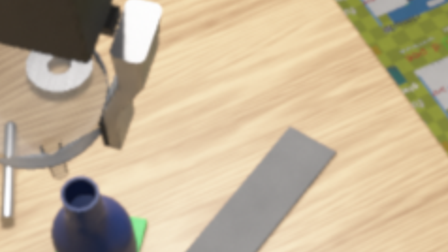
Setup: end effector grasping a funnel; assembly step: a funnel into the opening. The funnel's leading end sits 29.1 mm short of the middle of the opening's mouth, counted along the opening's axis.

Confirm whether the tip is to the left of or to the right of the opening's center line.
Left
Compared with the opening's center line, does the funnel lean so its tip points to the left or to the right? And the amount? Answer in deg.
0.0°
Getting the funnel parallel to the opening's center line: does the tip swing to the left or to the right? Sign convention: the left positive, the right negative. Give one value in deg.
0.0
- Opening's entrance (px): [79, 193]
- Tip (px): [59, 172]
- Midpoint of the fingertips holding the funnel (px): [38, 109]
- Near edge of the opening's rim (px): [84, 207]
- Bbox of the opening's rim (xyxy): [63, 178, 96, 208]
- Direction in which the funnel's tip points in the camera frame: [-0.01, 0.36, 0.93]
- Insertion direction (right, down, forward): [-0.01, 0.36, 0.93]
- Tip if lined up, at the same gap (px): [70, 163]
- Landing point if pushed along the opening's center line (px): [69, 201]
